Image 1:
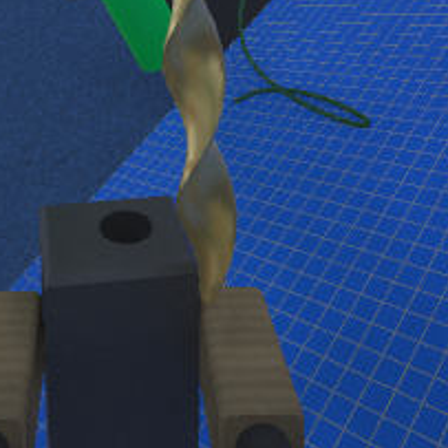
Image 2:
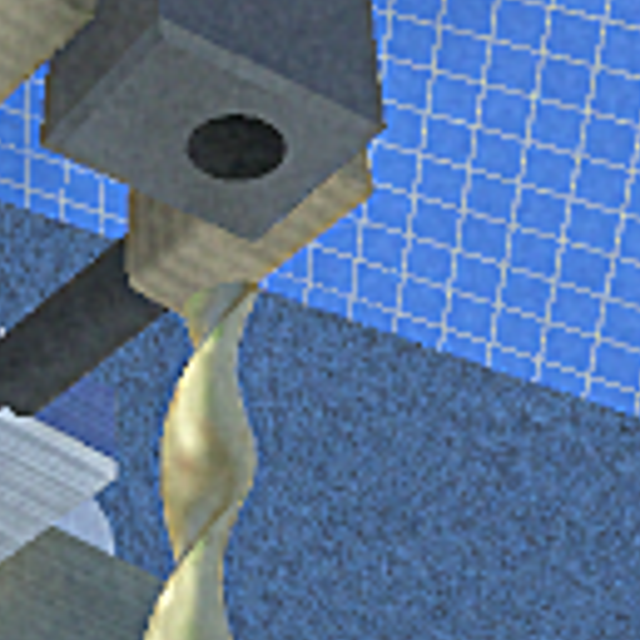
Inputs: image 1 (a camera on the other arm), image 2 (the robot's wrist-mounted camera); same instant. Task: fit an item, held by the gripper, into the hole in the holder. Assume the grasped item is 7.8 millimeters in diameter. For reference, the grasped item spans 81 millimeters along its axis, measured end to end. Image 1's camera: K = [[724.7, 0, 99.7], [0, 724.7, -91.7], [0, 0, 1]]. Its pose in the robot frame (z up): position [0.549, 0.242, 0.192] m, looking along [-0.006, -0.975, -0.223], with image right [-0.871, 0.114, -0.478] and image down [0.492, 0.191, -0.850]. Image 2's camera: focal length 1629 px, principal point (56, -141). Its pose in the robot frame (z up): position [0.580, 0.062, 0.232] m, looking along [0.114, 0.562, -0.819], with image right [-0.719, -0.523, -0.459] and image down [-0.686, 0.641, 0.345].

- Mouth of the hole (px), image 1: (125, 226)
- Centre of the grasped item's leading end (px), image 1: (212, 281)
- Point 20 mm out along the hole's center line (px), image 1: (125, 104)
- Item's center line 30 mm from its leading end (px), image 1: (194, 71)
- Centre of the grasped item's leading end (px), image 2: (221, 298)
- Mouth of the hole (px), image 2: (236, 148)
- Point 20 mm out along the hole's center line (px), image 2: (241, 359)
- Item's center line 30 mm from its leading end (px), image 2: (195, 622)
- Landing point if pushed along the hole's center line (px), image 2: (221, 283)
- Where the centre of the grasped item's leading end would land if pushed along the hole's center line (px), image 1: (212, 292)

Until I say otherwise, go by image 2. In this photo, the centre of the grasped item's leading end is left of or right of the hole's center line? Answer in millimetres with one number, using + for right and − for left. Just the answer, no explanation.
-1

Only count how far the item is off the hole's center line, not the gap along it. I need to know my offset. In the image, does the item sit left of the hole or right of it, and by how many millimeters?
Left of it, 1 mm

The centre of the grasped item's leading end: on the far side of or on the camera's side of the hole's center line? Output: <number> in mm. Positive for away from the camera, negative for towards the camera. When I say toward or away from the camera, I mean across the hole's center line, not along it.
18

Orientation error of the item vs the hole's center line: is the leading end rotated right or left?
Right

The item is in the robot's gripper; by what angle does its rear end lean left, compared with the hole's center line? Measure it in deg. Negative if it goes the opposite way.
4

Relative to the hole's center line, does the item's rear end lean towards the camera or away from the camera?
Towards

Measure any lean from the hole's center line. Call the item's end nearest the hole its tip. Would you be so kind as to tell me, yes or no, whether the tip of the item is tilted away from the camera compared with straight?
Yes

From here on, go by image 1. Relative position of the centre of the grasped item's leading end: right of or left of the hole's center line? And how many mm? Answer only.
Right, 12 mm

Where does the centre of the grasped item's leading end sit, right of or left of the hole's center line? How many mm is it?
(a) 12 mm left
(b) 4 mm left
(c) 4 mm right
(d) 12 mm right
d
